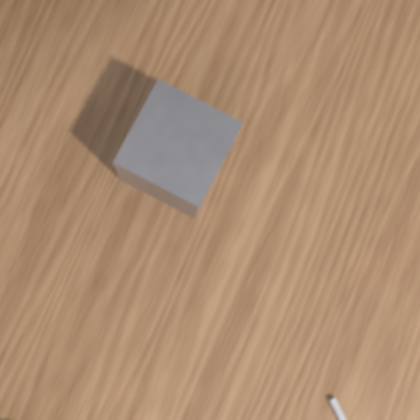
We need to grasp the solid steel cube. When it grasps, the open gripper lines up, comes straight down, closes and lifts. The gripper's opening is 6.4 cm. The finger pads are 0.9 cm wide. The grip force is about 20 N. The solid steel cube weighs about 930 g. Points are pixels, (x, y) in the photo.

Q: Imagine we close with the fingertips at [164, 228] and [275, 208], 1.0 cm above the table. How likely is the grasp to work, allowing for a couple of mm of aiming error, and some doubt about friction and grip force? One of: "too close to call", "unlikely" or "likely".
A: unlikely
